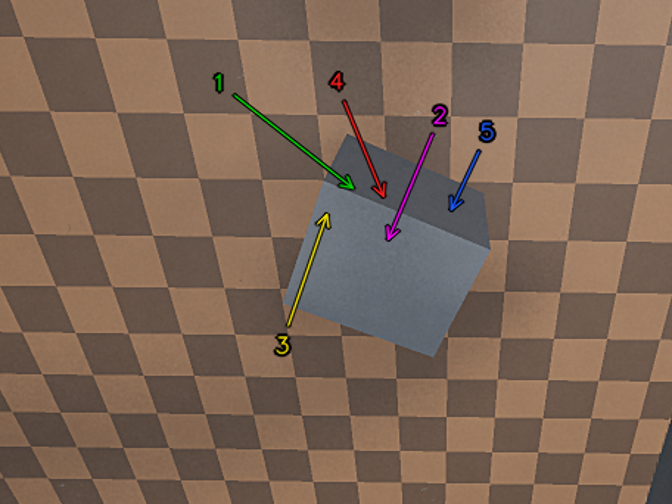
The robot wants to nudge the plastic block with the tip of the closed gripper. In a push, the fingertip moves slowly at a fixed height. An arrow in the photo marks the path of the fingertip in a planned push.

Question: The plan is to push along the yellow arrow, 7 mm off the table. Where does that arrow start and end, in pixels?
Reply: From [288, 325] to [326, 214]

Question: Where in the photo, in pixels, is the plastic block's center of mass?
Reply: [389, 244]

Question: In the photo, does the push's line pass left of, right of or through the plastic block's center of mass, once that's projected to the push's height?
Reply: Left of it

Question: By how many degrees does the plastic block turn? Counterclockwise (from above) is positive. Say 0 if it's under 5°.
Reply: -26
